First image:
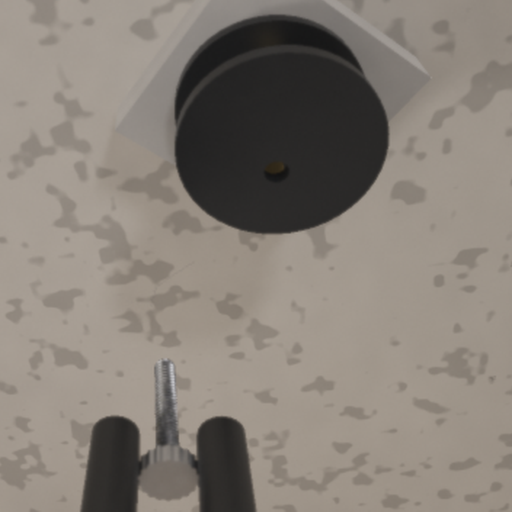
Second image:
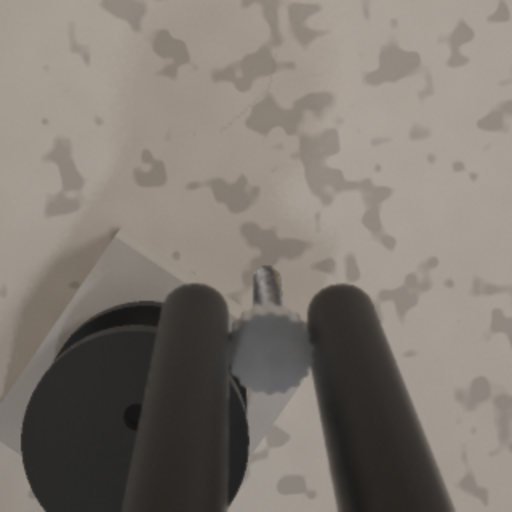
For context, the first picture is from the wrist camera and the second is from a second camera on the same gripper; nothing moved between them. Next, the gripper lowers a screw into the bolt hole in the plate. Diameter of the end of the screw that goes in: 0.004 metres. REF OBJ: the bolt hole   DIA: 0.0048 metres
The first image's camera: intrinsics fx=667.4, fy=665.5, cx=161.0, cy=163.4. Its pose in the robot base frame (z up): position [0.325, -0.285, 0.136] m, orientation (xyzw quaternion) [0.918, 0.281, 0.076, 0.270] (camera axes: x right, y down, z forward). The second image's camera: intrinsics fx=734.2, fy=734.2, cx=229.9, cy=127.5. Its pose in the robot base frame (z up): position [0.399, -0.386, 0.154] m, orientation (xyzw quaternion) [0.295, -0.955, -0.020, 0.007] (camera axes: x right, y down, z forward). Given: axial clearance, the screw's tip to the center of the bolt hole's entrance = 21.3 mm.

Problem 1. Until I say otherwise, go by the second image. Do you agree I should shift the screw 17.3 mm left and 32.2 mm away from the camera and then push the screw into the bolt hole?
No. Tilt the screw's rear end 6 degrees toward the camera, pivoting on its tip. Then make that move, and slide it straight in.
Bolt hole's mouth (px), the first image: (276, 172)
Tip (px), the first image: (164, 365)
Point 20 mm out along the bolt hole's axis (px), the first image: (292, 238)
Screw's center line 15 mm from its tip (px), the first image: (167, 430)
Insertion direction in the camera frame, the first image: [0.01, -0.54, 0.84]
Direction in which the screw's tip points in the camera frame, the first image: [-0.02, -0.46, 0.89]
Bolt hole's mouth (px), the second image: (137, 417)
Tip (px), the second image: (266, 277)
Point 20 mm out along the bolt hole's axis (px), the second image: (120, 477)
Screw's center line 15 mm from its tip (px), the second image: (268, 319)
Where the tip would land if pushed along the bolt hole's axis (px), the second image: (260, 247)
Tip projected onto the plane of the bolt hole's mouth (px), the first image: (165, 287)
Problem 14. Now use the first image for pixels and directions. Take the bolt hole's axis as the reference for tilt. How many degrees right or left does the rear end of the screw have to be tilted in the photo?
3° left.
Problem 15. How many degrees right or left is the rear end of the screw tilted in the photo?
3° right.
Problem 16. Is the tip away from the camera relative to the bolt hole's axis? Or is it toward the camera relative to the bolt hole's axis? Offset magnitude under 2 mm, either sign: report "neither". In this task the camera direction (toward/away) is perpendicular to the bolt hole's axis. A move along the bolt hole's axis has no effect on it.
Away
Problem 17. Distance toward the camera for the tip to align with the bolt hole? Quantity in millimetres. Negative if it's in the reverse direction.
27.2
